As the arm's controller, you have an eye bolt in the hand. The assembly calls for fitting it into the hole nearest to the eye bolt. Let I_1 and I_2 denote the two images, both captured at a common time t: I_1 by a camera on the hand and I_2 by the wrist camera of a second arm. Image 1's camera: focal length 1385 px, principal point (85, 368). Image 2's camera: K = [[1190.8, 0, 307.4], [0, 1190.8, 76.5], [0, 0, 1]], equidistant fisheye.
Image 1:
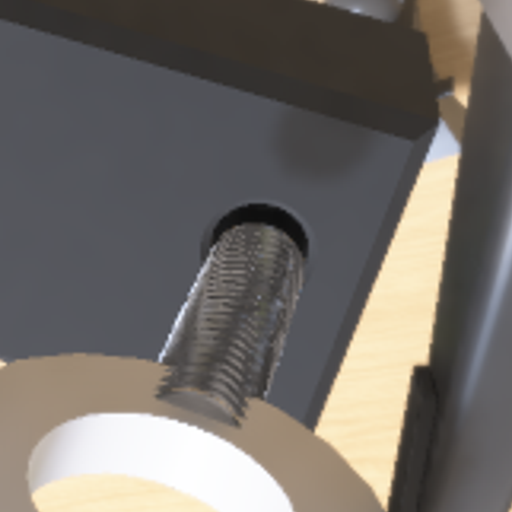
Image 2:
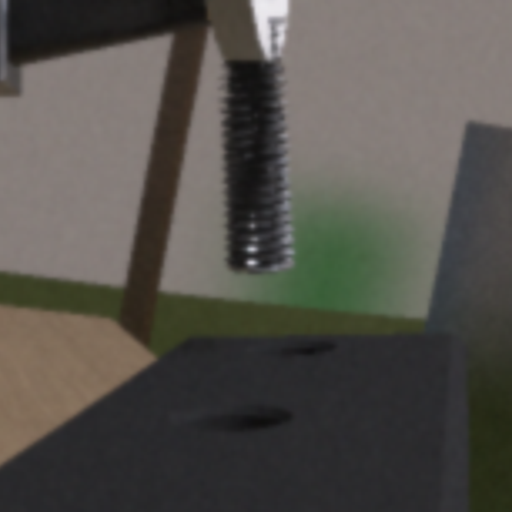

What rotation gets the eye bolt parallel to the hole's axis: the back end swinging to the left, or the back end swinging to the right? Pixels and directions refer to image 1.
right
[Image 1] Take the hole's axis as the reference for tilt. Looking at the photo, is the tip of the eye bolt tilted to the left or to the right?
To the right.
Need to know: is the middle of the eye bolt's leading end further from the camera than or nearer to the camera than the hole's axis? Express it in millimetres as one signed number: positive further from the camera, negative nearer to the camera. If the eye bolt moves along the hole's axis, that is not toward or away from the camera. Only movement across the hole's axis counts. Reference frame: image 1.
-4.0
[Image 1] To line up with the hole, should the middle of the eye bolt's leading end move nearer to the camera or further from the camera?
further
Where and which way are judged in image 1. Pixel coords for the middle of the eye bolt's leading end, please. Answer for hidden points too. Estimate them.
(257, 266)
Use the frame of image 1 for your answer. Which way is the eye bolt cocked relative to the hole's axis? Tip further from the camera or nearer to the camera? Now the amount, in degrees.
0°
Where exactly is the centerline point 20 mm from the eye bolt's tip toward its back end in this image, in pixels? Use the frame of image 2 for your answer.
(254, 125)
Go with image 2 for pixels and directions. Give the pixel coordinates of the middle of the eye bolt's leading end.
(260, 267)
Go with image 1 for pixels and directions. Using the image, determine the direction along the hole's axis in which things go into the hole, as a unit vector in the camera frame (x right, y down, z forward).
[0.16, -0.50, 0.85]
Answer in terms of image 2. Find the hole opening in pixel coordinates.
(291, 347)
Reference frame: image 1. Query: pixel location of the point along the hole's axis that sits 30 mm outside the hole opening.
(239, 391)
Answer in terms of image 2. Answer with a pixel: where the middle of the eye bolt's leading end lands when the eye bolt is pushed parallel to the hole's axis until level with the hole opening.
(262, 348)
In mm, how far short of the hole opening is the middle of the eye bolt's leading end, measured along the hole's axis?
11.7 mm
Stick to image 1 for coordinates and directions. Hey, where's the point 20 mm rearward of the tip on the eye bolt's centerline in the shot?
(220, 358)
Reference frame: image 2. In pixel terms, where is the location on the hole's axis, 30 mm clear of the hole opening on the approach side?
(284, 135)
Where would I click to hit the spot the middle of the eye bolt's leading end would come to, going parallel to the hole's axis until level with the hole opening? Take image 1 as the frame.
(263, 219)
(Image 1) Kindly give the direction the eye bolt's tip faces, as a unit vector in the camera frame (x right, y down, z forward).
[0.27, -0.47, 0.84]
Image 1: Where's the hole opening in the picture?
(258, 252)
